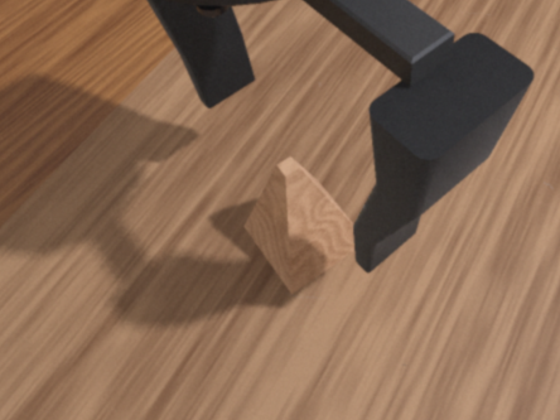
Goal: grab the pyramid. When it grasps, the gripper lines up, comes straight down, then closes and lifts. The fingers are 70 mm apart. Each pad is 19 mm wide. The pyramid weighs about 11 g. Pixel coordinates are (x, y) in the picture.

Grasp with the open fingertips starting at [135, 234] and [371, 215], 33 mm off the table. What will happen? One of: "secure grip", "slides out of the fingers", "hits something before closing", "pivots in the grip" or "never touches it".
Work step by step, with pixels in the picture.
Way in: clear.
The fingers overlap it by 12 mm from their tips.
They meet a corner or a slope.
That's too steep for friction to hold.
Answer: slides out of the fingers
